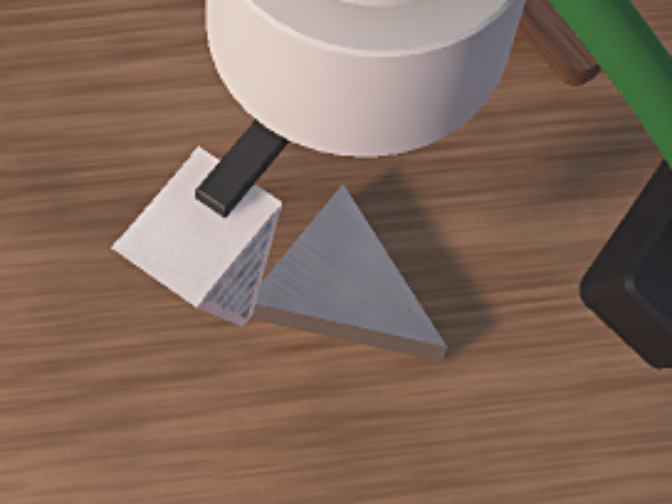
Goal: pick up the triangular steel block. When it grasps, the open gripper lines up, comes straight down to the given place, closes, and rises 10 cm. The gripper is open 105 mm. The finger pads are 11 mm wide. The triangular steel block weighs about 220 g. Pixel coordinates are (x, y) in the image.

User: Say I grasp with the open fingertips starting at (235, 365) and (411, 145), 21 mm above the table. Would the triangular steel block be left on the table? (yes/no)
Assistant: yes
